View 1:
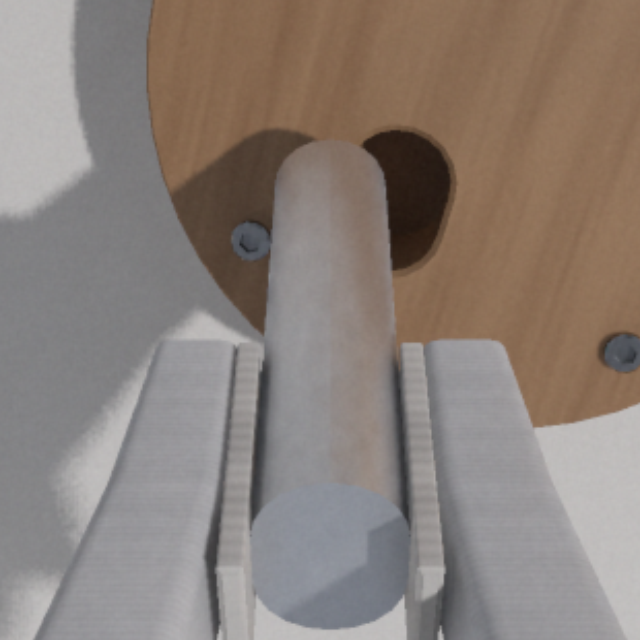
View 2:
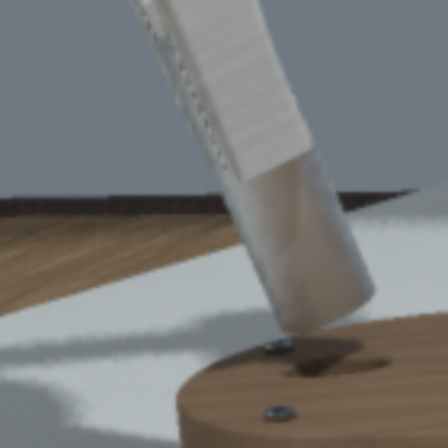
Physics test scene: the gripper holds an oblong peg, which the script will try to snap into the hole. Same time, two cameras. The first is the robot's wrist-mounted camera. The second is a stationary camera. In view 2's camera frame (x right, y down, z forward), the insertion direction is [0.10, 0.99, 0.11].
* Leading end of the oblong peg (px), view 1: [330, 206]
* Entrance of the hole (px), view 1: [391, 203]
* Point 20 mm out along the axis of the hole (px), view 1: [374, 243]
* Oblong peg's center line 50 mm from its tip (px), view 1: [330, 510]
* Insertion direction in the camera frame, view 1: [0.14, -0.34, 0.93]
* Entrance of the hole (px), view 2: [336, 365]
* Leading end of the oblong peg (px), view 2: [328, 307]
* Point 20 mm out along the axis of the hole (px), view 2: [324, 251]
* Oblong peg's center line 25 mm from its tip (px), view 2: [274, 183]
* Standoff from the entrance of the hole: 8.8 mm
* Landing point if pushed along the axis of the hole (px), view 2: [333, 357]
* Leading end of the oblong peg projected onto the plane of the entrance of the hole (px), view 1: [340, 191]
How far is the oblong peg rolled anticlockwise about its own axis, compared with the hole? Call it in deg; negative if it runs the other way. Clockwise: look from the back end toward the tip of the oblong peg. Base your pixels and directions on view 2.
13.6
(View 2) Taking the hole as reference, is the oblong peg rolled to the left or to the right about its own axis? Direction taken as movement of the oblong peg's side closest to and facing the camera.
Right
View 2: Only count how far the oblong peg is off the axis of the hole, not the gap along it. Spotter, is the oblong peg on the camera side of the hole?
No
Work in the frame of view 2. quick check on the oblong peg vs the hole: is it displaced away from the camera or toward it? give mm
away from the camera, 6.6 mm
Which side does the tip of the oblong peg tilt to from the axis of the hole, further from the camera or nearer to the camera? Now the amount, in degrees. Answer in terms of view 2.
Further, 12.7°
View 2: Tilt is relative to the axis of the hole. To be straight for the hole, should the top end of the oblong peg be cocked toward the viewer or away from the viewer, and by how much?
Away from the viewer, 12.7°
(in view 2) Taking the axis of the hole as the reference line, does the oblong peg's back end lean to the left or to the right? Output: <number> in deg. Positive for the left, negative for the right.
15.9
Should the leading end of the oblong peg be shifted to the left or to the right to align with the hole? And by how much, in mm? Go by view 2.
Right, 0.4 mm
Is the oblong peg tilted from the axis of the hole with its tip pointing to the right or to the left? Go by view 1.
Left
